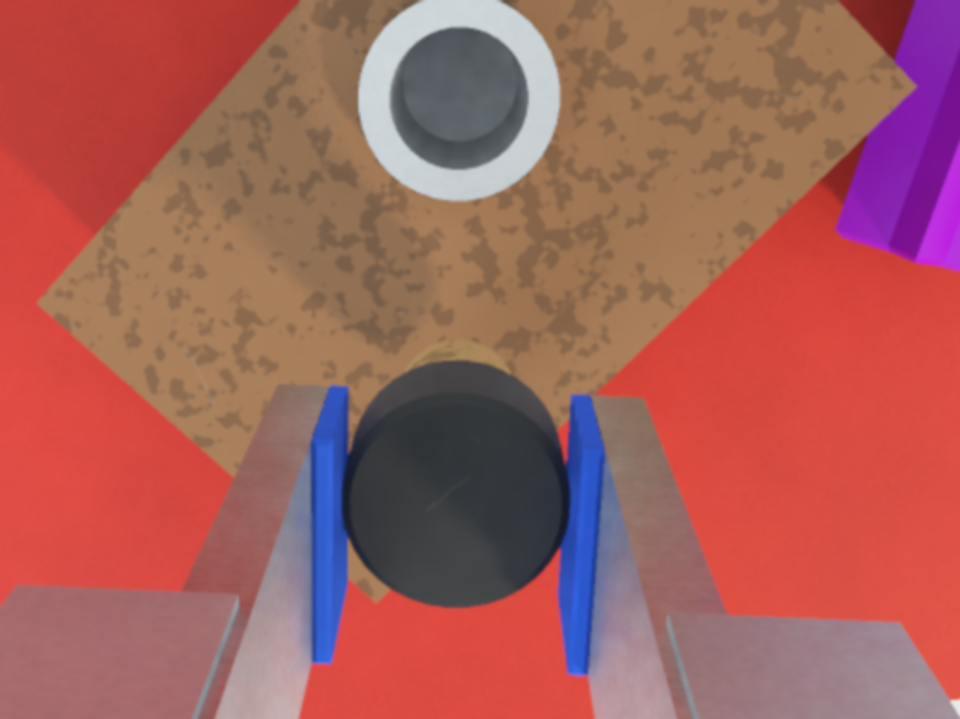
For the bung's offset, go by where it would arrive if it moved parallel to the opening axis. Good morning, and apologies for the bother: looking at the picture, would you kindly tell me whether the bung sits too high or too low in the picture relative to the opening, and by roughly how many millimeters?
Too low, by 37 mm
